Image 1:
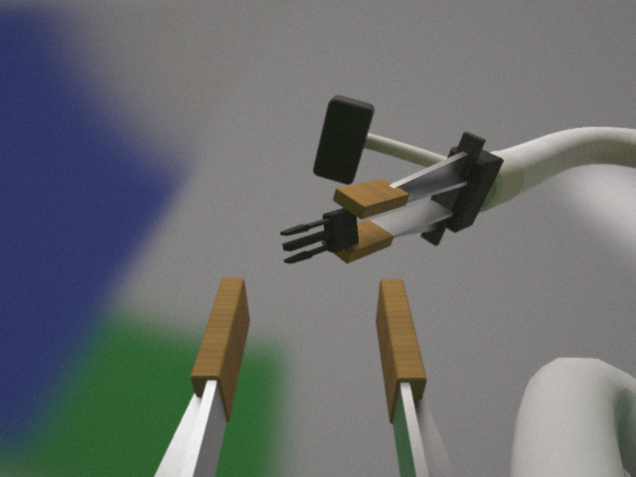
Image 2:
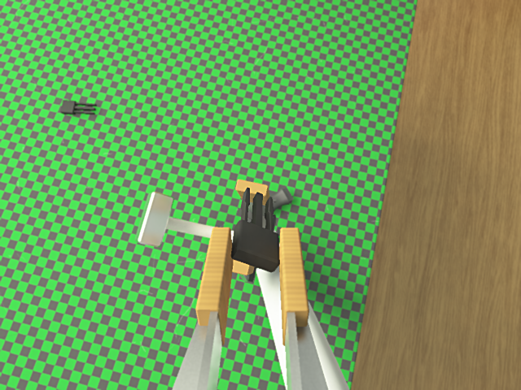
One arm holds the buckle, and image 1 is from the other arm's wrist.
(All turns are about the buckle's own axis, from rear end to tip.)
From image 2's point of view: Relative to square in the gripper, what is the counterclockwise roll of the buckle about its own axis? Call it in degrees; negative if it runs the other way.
-26

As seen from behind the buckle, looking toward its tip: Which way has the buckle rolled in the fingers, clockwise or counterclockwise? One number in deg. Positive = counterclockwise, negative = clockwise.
-26

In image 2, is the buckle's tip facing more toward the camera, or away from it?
Away
